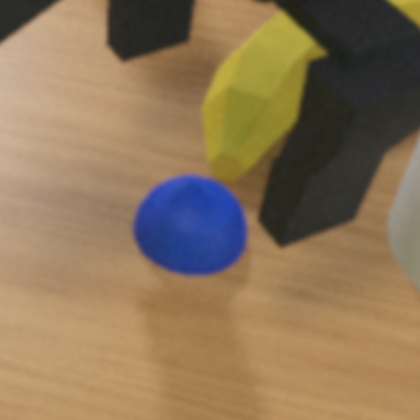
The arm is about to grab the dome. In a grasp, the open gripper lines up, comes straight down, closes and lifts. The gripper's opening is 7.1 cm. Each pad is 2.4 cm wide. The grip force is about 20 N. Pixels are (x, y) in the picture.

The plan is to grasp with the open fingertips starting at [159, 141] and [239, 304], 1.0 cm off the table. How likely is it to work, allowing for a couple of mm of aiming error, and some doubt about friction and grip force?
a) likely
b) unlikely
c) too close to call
c
